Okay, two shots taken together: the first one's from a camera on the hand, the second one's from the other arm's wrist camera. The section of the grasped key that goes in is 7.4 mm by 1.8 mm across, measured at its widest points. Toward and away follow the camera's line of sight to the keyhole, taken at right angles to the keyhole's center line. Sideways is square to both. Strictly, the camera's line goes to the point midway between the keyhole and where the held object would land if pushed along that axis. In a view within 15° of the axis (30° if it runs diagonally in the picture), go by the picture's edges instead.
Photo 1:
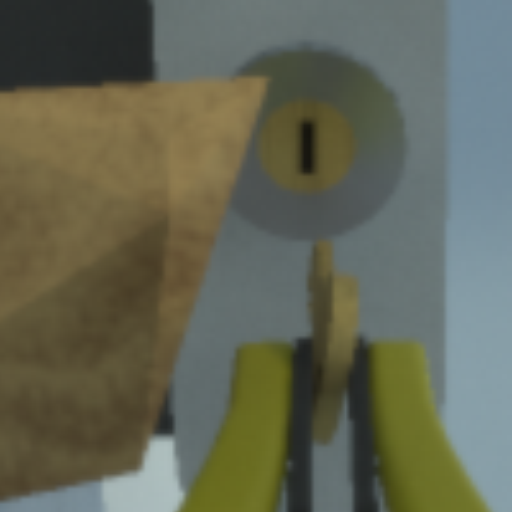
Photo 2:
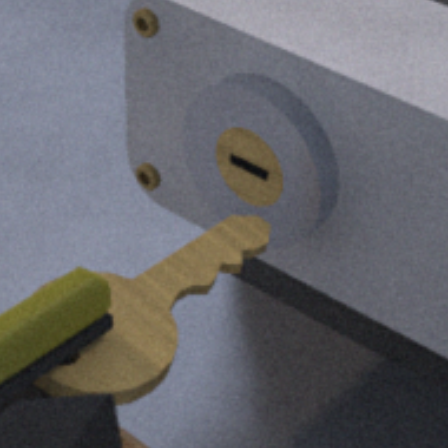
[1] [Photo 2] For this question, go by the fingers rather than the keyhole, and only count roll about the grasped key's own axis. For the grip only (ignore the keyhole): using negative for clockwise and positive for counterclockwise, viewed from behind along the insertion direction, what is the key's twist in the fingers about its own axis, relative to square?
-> -12°
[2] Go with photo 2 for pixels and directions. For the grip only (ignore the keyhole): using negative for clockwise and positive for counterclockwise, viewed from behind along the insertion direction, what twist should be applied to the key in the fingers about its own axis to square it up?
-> 12°
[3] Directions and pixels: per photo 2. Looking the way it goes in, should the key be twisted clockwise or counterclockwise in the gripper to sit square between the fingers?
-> It should be twisted counterclockwise in the gripper.
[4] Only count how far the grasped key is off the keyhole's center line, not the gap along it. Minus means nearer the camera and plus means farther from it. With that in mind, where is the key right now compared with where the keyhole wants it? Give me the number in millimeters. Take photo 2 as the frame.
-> -8.9 mm
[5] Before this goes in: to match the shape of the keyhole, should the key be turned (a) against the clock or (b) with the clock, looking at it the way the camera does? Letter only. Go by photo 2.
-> a
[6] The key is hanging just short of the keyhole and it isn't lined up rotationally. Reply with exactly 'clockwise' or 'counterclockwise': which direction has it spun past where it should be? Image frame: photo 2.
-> clockwise
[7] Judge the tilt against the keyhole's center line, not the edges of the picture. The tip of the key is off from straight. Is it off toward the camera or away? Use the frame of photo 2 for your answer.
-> away
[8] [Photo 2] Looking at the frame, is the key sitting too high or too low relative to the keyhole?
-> Too low
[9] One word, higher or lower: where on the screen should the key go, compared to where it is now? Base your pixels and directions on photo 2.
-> higher
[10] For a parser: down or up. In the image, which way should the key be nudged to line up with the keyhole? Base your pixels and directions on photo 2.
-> up
